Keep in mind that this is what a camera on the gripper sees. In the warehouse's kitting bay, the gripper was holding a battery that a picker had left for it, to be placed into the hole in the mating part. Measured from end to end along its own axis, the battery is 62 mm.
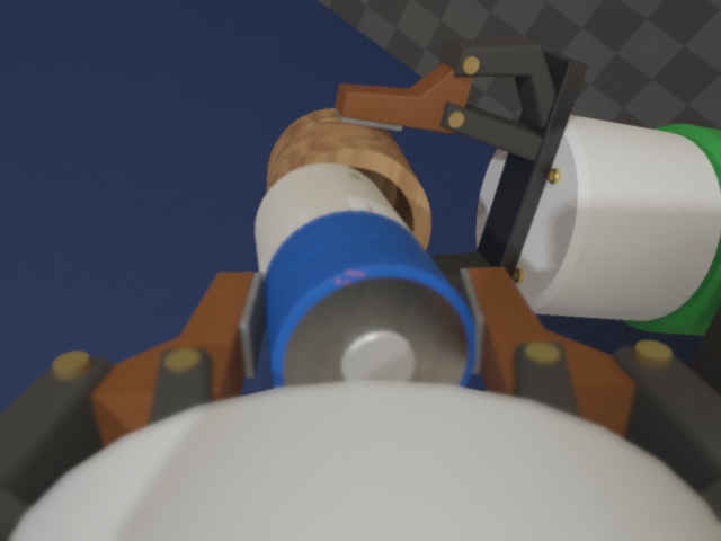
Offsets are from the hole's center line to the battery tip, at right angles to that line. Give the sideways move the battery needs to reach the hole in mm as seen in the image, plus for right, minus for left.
+6 mm

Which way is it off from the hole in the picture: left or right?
Left

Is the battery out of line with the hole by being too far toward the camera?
Yes

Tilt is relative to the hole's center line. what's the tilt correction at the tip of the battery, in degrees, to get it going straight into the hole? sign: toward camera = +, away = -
+3°

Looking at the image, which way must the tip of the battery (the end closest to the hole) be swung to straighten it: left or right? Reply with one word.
right
